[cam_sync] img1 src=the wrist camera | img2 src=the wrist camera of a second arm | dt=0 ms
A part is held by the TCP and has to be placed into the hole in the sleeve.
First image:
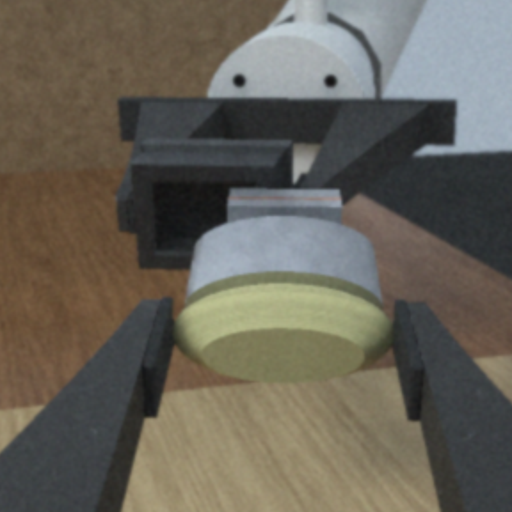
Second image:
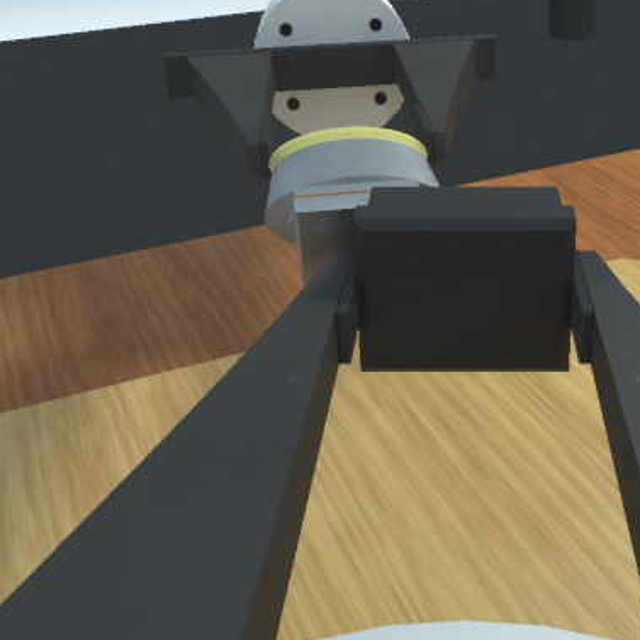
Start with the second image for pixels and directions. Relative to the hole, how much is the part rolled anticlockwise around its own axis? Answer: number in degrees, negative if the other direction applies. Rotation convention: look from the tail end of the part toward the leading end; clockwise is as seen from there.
-2
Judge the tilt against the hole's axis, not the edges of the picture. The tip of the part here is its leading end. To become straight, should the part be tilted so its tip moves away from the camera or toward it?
It should be tilted so its tip moves away from the camera.
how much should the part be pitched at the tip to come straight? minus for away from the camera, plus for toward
-2°
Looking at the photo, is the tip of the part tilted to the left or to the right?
To the right.
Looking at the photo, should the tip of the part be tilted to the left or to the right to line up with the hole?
To the left.
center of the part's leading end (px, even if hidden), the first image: [284, 222]
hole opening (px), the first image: [204, 219]
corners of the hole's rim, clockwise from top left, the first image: [150, 183], [254, 185], [256, 254], [155, 251]
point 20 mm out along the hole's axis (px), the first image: [185, 243]
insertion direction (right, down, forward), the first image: [0.16, -0.40, 0.90]
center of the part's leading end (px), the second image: [362, 247]
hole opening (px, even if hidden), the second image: [464, 252]
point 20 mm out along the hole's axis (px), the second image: [464, 218]
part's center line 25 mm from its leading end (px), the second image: [356, 209]
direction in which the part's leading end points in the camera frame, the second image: [0.15, 0.39, -0.91]
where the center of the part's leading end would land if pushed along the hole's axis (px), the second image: [361, 251]
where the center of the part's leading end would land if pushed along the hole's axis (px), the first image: [285, 220]
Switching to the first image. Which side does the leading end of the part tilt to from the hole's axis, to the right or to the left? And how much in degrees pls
9 degrees left
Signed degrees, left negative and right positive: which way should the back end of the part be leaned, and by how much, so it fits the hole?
-9°
